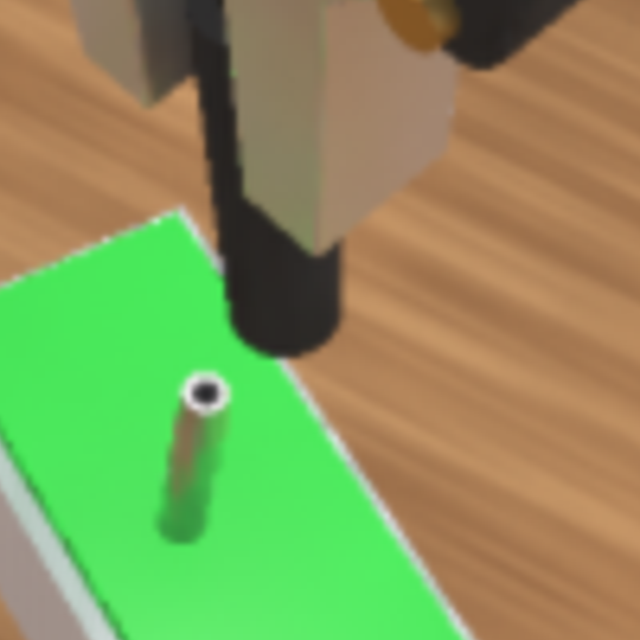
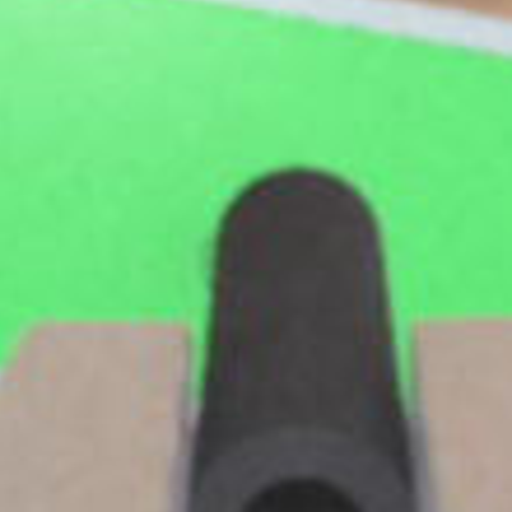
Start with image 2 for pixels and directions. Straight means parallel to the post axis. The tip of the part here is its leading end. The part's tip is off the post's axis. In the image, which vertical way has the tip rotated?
Up
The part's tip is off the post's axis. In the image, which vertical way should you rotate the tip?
Down
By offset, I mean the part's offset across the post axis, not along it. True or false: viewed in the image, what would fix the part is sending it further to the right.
False
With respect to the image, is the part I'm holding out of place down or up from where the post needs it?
up
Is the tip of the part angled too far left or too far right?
Too far right
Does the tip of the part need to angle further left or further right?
Further left
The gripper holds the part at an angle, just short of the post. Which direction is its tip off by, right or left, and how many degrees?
Right, 5 degrees
